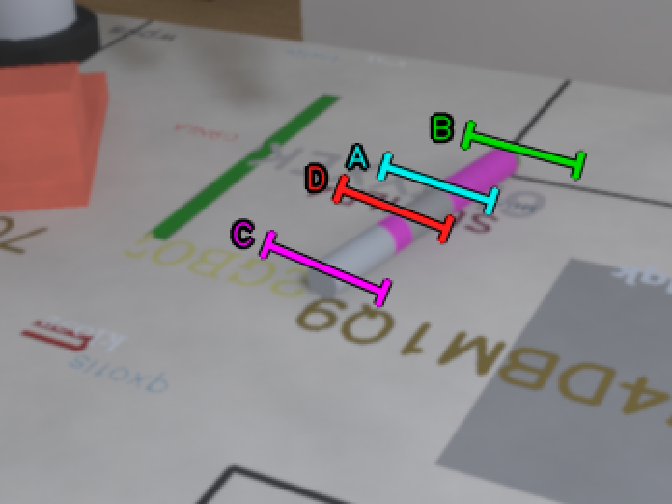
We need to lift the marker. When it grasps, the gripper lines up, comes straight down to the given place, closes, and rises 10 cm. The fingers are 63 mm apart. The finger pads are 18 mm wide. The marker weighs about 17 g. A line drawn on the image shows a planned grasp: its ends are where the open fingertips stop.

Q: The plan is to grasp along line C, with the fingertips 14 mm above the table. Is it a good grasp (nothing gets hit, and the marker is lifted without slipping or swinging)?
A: No.
